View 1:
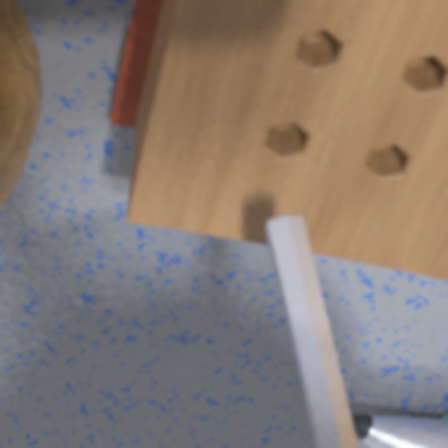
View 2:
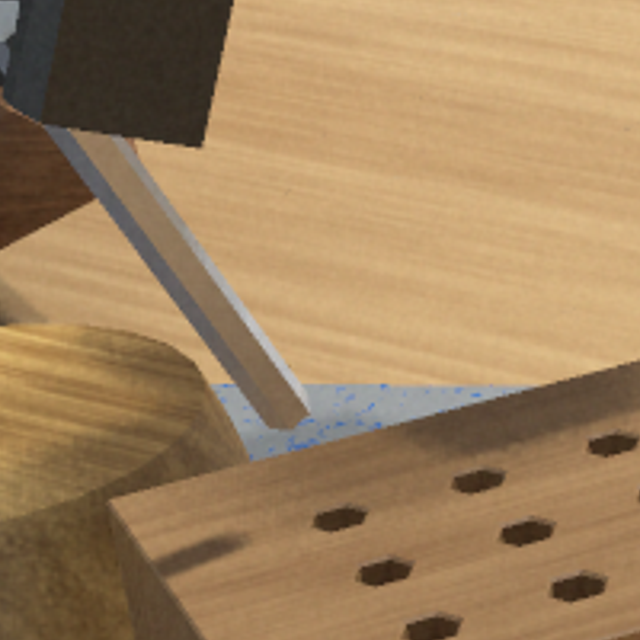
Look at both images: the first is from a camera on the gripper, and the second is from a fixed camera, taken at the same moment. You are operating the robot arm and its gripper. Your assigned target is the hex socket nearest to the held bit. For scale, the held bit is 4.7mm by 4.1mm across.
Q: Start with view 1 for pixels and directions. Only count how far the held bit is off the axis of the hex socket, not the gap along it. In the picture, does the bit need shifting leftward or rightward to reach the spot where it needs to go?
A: It needs shifting rightward.

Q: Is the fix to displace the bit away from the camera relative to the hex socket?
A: No

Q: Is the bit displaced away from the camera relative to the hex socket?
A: Yes

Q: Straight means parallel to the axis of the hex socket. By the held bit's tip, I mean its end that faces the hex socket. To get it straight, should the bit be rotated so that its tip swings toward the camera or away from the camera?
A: Away from the camera

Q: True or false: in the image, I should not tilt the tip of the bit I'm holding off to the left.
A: True

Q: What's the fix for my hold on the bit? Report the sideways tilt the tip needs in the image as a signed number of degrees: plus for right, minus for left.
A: 11°

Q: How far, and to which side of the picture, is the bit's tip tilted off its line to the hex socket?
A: 11° to the left

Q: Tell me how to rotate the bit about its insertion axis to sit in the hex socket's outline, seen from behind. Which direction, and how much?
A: Clockwise, 11 degrees

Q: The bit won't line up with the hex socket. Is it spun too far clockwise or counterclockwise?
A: It's spun 11° too far counterclockwise.

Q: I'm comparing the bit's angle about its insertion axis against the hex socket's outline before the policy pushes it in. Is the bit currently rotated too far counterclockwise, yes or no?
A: Yes.
